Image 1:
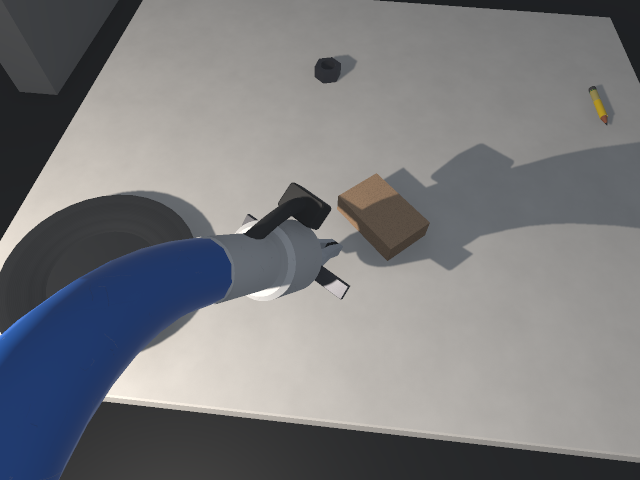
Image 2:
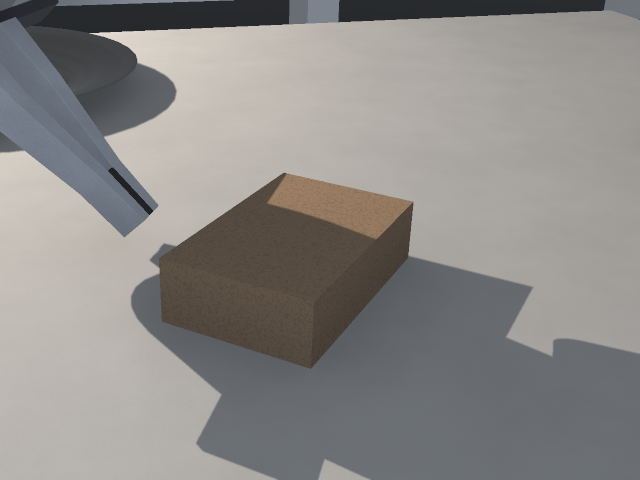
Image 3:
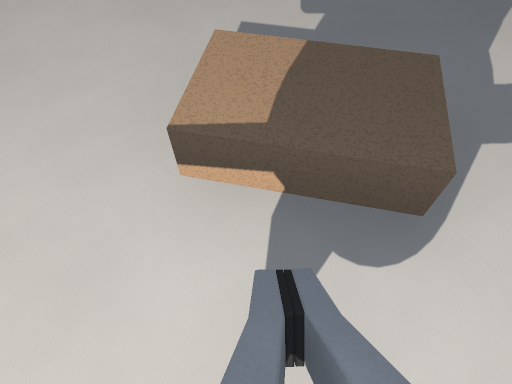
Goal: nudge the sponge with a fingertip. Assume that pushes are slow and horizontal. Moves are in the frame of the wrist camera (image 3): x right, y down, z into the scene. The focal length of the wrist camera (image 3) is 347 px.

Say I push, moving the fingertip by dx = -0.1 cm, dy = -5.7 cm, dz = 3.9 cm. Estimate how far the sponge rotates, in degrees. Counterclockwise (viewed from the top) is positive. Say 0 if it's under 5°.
-13

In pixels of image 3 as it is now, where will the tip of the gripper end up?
[273, 128]

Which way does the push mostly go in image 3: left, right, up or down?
up

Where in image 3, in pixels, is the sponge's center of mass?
[310, 115]

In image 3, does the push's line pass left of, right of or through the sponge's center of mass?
Left of it
